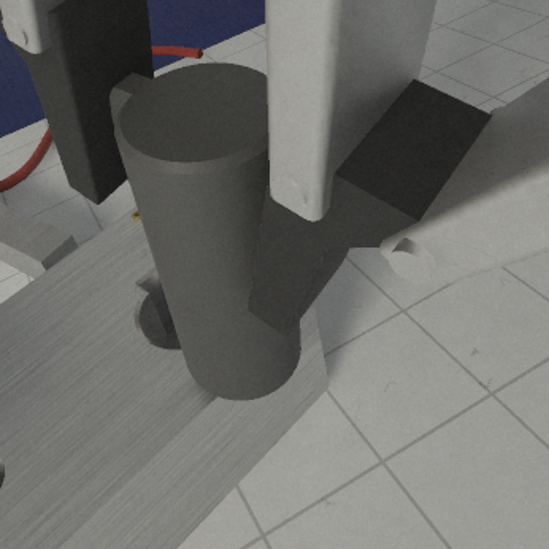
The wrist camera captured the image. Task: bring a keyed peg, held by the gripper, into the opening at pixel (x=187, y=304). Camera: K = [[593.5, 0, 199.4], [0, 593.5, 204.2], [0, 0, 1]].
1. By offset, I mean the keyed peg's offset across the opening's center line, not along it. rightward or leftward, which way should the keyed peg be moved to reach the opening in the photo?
leftward

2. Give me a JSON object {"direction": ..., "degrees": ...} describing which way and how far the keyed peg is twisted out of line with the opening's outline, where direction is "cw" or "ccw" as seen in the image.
{"direction": "ccw", "degrees": 8.4}

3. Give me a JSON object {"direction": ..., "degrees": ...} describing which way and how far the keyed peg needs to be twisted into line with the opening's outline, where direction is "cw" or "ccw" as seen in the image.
{"direction": "cw", "degrees": 8.4}

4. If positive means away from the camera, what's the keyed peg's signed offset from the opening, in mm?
-22.1 mm

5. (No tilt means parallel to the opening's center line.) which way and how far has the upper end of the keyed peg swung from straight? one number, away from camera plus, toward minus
-7.8°

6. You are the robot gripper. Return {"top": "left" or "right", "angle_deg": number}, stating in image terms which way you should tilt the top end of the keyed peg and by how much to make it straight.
{"top": "left", "angle_deg": 3.9}
